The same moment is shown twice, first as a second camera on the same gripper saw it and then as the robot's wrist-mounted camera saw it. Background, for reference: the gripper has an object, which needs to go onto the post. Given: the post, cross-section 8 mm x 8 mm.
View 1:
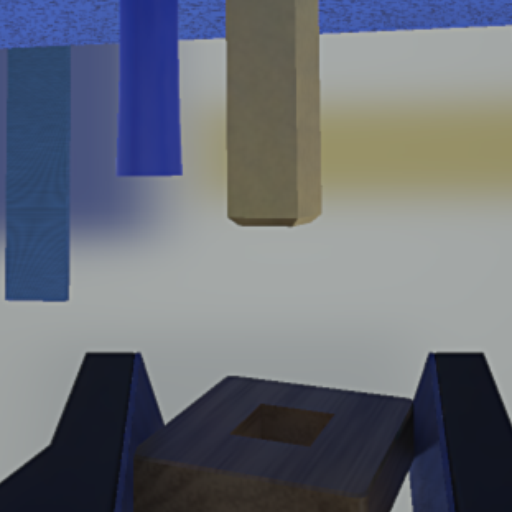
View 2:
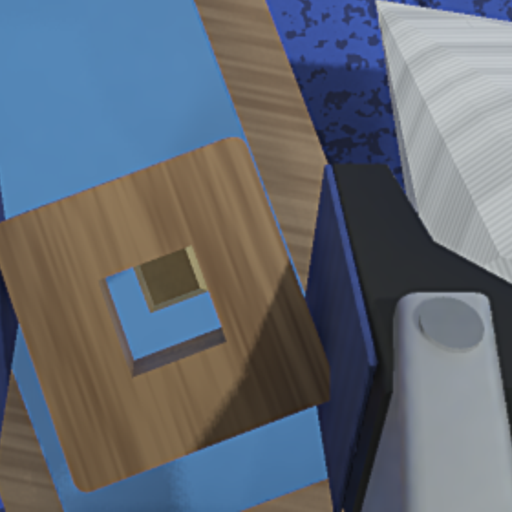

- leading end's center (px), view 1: x=283, y=423
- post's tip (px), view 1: x=275, y=224
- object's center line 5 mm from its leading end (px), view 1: x=283, y=468
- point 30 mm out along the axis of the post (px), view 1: x=279, y=505
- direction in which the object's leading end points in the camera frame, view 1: [0.00, -1.00, -0.01]
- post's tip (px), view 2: x=168, y=273
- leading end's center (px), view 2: x=162, y=298
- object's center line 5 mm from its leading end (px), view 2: x=162, y=308
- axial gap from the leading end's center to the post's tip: 22 mm
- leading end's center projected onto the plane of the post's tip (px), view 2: x=164, y=252
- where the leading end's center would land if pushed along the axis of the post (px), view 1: x=281, y=222
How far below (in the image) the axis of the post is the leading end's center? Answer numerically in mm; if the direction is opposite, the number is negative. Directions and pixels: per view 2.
-3
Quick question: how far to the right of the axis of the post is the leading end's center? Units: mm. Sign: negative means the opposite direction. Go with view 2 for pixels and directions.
-1
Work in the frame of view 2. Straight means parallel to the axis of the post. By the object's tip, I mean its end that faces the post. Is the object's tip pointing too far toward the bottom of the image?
Yes
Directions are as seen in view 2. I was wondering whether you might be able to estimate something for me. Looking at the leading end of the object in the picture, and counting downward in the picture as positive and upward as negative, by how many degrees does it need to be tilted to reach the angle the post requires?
-4°
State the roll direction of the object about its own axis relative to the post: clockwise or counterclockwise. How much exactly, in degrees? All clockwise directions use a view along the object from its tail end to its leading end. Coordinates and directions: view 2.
0 degrees
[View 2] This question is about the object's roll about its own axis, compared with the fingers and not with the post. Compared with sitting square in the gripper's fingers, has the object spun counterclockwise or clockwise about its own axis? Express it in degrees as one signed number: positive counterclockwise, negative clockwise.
+20
